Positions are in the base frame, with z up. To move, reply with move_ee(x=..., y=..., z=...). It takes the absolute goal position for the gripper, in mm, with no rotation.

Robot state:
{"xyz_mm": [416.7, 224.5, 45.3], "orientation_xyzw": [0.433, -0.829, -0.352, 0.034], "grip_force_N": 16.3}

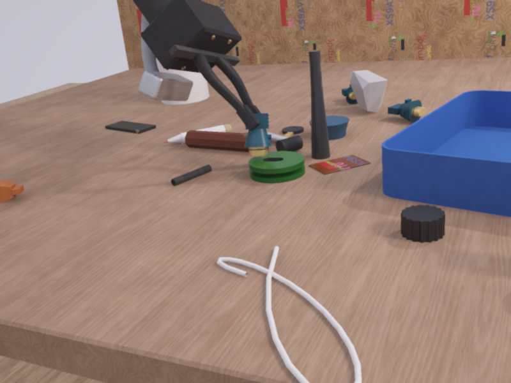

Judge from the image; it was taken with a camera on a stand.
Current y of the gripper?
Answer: 224.5
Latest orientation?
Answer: [0.433, -0.829, -0.352, 0.034]
